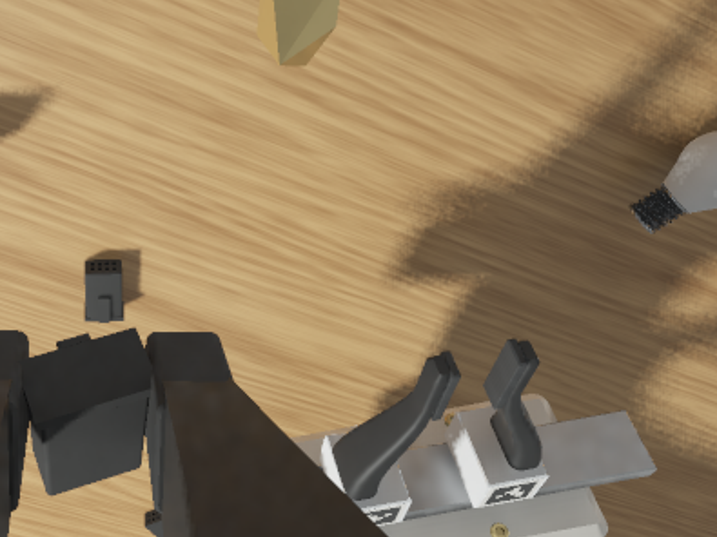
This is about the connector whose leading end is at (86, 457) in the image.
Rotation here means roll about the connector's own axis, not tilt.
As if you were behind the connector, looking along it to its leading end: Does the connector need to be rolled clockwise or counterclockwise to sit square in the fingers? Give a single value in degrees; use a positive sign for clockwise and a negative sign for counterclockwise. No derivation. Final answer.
19

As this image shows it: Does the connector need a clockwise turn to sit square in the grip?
yes

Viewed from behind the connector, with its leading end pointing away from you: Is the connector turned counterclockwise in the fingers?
yes
